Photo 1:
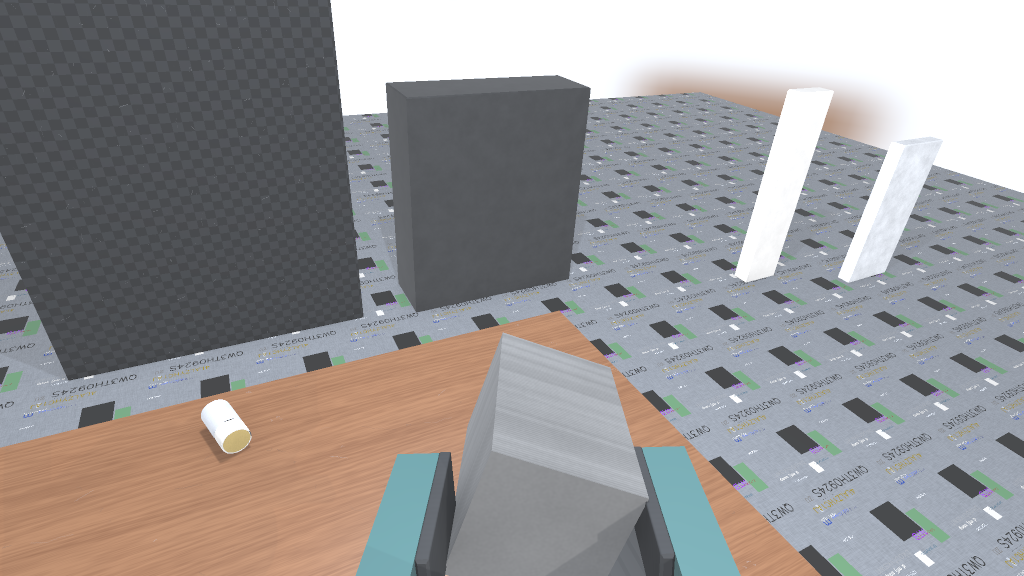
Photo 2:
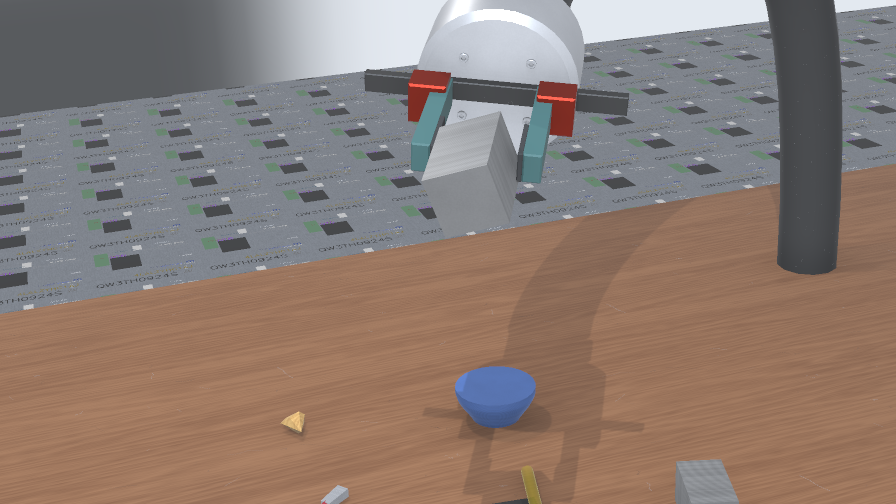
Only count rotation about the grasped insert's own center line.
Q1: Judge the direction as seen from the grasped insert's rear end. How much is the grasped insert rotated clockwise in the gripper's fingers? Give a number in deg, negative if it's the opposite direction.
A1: 22

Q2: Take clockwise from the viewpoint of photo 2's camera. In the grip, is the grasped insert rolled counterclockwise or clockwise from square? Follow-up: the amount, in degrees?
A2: counterclockwise, 22°

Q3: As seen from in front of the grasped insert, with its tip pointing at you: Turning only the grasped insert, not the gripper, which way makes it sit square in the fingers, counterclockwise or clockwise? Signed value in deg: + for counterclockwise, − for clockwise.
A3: -22
